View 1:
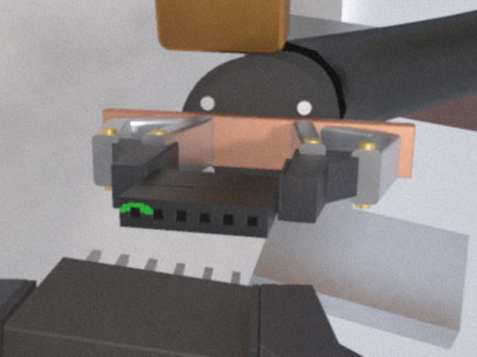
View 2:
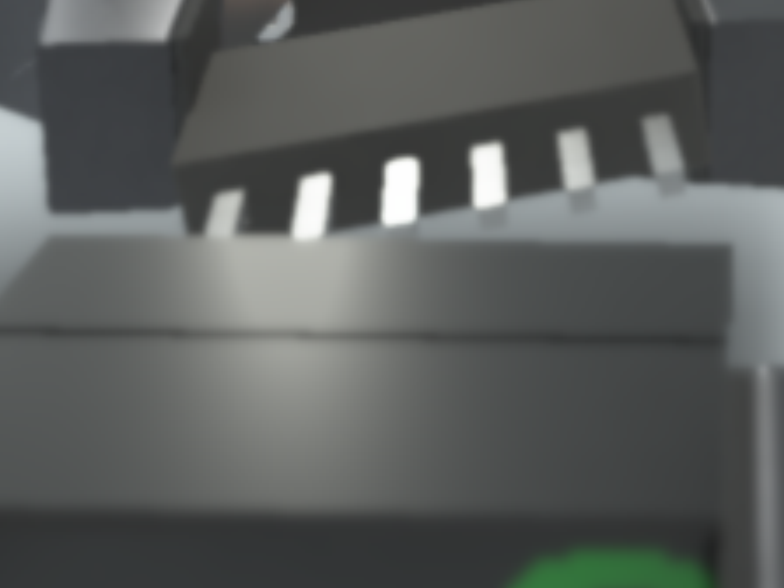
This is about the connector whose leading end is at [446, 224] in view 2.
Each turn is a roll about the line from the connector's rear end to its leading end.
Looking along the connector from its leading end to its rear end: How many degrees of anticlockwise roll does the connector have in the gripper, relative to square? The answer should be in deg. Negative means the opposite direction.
8
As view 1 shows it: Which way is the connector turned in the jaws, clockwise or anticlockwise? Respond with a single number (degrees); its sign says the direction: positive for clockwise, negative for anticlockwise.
8
